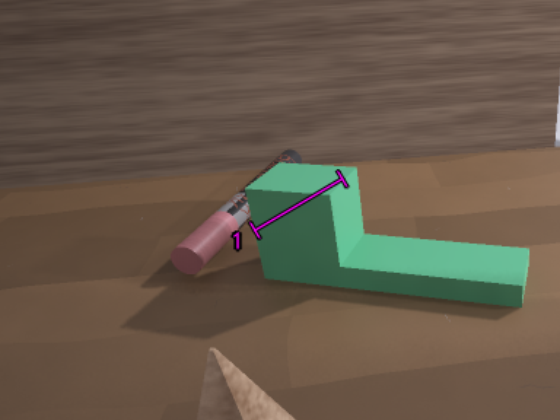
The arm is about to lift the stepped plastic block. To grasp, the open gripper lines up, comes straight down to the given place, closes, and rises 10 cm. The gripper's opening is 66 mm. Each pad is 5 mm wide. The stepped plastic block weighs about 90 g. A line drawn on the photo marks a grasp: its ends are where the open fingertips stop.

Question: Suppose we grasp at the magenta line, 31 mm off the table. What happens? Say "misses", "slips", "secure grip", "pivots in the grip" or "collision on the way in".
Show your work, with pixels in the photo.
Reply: Open fingertips: [254, 230] and [342, 178]
Way in: clear.
The fingers overlap it by 18 mm from their tips.
Width at the pads: 34 mm
Once gripped, the pads press on it about 10° from head-on.
Weight: about 90 g
Center of mass: [351, 238], 31 mm horizontally from the middle of where it's gripped
The pads can hold that.
Answer: secure grip
